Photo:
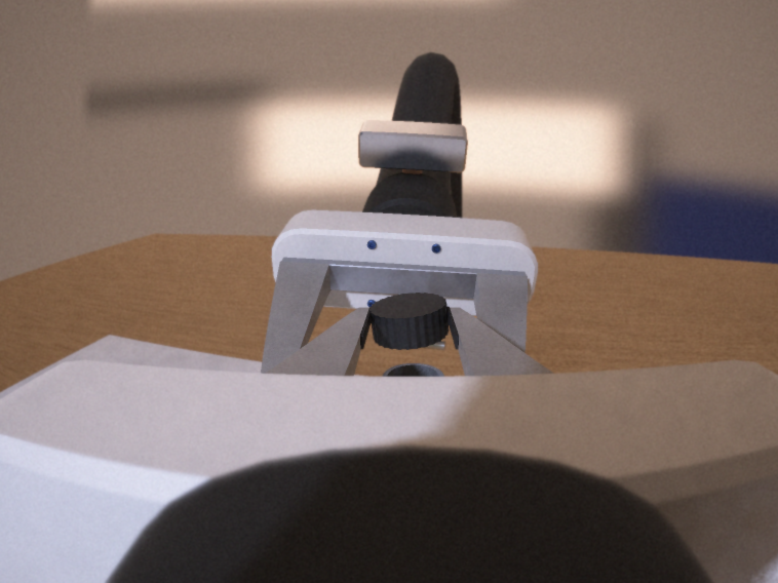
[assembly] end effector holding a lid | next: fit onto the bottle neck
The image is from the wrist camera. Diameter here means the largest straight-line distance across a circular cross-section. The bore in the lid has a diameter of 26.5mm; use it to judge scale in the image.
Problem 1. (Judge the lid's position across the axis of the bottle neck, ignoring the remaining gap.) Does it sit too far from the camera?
Yes.
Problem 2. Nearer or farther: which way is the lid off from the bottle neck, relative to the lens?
Farther
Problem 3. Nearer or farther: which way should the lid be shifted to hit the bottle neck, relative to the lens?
Nearer
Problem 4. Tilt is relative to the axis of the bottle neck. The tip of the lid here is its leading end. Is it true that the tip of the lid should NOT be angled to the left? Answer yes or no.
no
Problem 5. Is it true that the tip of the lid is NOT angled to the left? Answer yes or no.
yes
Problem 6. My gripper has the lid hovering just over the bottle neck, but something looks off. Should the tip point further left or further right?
Further left.
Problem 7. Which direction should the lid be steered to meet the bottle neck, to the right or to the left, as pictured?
It should be steered to the right.
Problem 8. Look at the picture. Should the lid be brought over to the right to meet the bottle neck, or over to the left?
right
